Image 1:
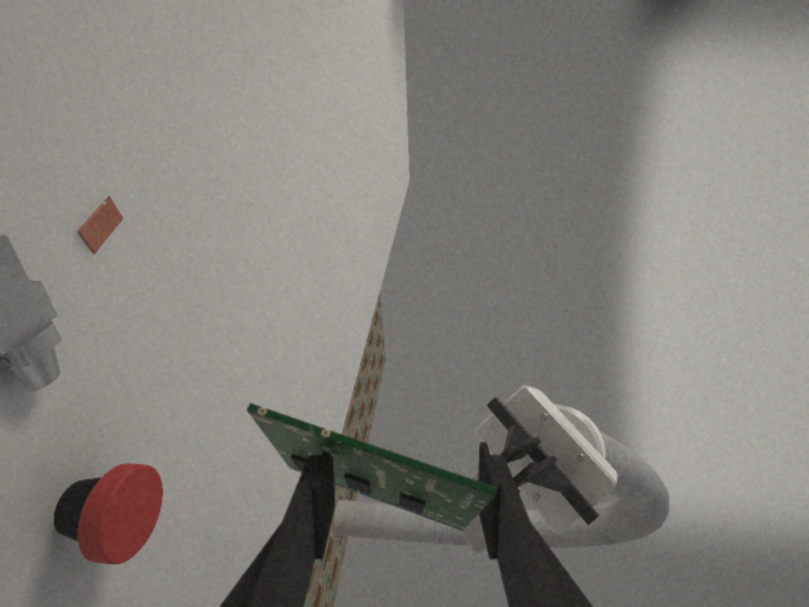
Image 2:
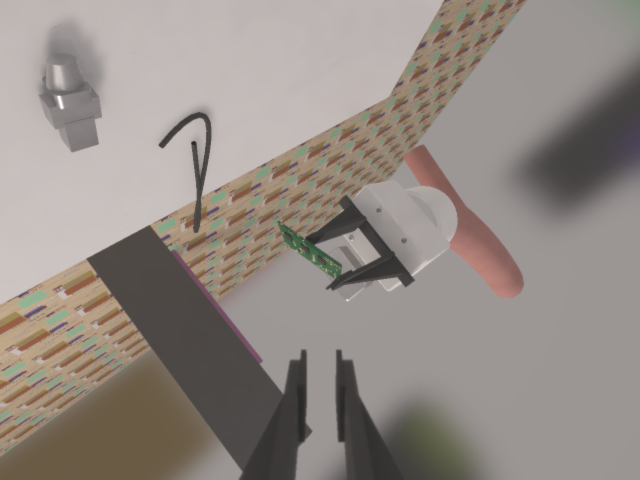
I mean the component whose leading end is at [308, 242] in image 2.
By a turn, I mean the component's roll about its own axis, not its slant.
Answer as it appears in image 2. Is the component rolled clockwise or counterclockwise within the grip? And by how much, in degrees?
18° counterclockwise

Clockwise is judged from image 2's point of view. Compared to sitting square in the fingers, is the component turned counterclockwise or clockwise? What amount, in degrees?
18° counterclockwise

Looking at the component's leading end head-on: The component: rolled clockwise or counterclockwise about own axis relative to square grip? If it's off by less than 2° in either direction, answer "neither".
Counterclockwise
